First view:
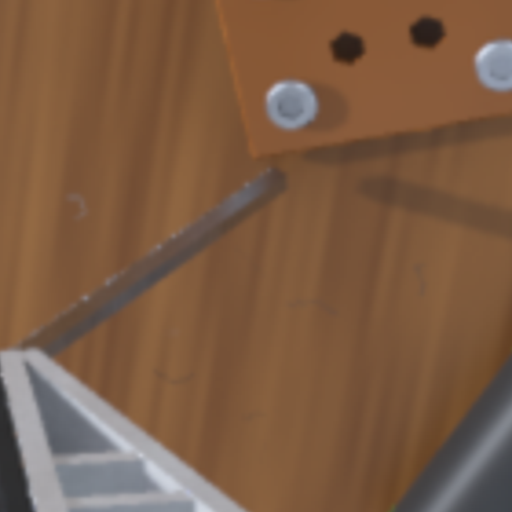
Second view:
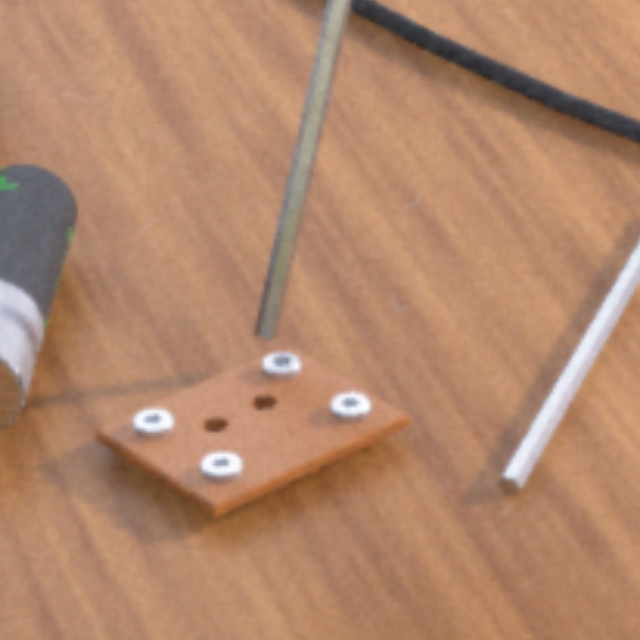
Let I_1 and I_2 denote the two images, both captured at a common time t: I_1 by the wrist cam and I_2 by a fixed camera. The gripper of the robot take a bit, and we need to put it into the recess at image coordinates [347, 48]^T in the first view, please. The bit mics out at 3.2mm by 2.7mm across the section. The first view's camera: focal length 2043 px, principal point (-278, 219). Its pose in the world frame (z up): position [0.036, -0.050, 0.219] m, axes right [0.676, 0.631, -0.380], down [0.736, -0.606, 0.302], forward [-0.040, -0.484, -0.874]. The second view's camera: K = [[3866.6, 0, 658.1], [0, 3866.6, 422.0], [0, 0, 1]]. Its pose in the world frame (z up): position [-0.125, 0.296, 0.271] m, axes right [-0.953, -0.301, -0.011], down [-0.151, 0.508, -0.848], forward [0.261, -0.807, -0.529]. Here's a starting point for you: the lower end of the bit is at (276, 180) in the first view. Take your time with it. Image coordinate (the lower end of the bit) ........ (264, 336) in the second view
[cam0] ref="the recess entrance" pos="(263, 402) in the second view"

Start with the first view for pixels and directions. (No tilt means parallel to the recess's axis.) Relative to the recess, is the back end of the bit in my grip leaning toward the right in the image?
No

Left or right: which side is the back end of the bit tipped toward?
Left

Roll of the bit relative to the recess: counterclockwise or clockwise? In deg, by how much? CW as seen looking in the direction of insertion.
Hard to tell from this view: probably between 29° clockwise and 1° clockwise. A closer look or another angle would help.

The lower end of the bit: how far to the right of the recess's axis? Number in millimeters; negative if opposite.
-1

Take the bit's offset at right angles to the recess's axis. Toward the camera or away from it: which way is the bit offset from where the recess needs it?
Away

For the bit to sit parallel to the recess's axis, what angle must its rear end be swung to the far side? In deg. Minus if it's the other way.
-13

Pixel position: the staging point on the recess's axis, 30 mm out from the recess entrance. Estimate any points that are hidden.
(310, 124)

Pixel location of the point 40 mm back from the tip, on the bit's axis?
(72, 324)

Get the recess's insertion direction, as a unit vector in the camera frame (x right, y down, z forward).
[0.38, -0.30, 0.87]

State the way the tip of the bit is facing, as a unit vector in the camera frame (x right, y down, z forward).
[0.66, -0.35, 0.66]

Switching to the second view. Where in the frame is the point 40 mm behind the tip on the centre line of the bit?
(327, 54)

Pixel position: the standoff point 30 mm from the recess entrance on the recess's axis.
(248, 202)

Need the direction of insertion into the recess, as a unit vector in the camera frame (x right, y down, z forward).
[0.01, 0.85, 0.53]

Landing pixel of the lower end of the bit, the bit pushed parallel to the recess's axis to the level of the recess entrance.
(265, 340)

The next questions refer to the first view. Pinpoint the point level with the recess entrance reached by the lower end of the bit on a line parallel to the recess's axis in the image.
(277, 178)

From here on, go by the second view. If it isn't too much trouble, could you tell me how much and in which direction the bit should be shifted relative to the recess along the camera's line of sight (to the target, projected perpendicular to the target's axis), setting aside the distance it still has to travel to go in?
16 mm toward the camera

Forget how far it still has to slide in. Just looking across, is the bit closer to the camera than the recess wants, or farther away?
farther away
